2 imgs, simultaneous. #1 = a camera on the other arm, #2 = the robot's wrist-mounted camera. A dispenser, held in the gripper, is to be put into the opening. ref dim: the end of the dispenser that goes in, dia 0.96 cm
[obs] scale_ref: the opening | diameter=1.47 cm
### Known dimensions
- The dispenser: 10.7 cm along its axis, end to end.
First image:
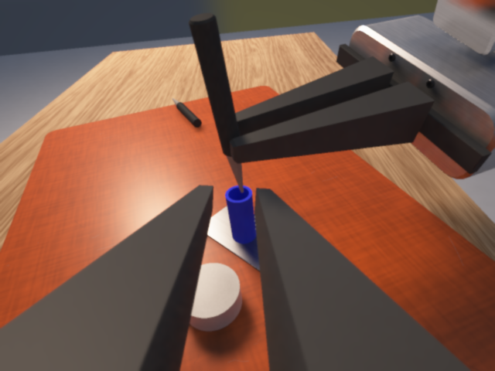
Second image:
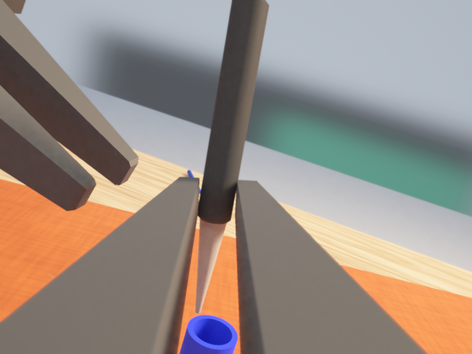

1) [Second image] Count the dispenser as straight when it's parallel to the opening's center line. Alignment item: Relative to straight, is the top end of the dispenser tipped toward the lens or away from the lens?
The top end is tipped 5° away from the lens.
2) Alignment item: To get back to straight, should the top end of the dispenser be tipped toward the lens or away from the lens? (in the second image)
The top end should be tipped 5° toward the lens.
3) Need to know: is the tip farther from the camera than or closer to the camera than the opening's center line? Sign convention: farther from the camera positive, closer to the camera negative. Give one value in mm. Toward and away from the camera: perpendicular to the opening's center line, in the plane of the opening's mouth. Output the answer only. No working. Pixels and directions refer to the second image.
-2
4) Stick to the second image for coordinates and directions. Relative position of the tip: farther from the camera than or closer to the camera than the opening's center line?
Closer
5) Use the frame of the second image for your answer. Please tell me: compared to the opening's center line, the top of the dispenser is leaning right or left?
Left
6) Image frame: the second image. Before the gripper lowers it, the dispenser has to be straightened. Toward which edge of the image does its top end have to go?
Right
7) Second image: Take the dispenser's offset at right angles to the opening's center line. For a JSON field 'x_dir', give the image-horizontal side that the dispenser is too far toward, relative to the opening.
left
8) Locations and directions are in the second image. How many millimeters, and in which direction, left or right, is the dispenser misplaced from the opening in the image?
7 mm, left
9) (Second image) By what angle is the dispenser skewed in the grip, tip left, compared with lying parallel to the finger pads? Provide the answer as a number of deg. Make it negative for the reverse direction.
6
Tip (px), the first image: (242, 191)
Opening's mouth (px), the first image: (238, 193)
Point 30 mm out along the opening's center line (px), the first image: (233, 157)
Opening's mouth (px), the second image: (212, 331)
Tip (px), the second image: (197, 312)
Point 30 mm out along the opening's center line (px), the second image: (234, 259)
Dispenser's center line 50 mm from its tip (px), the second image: (220, 176)
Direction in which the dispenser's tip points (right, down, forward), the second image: [-0.17, 0.97, 0.17]
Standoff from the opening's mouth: 7 mm
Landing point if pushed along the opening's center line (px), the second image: (193, 328)
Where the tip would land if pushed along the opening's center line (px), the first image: (243, 199)
